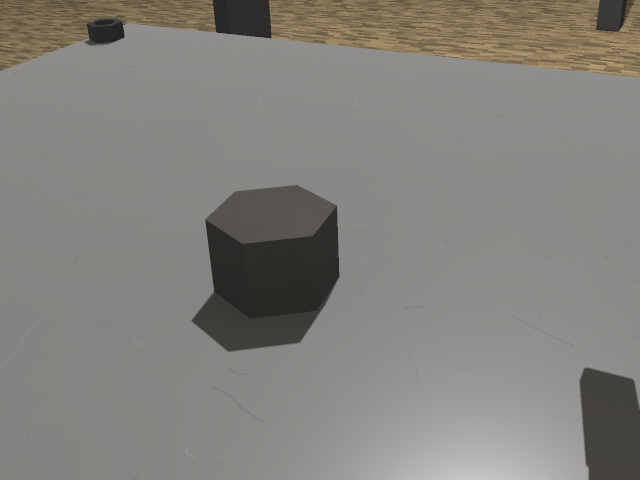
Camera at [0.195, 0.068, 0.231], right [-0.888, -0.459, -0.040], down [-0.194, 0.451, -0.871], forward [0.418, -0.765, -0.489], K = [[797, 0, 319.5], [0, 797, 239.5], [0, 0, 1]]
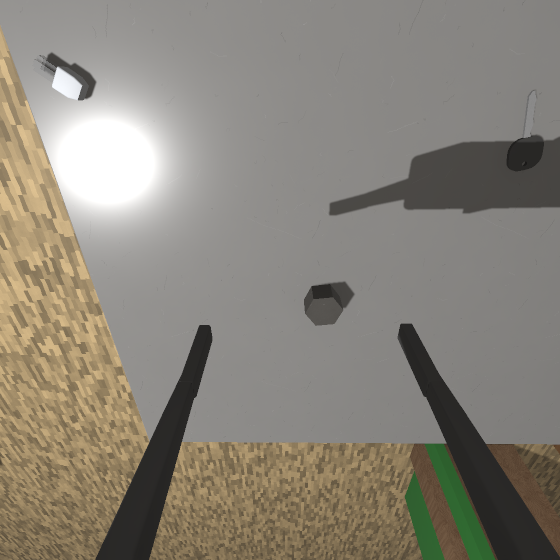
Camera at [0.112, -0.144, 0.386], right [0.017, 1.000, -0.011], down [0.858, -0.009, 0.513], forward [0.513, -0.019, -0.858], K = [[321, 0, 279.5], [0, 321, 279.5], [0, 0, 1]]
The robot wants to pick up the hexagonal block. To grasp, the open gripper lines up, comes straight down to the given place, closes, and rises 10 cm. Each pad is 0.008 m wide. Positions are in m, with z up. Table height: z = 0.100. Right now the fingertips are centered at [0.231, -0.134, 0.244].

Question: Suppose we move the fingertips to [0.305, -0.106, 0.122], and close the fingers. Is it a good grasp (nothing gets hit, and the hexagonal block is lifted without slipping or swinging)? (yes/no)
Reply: yes

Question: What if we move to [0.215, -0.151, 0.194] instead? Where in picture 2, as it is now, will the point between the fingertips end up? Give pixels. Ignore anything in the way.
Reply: [276, 264]

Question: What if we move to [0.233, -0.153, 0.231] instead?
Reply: [271, 320]

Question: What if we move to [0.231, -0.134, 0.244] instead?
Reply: [305, 331]

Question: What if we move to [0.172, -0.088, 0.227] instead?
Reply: [393, 221]
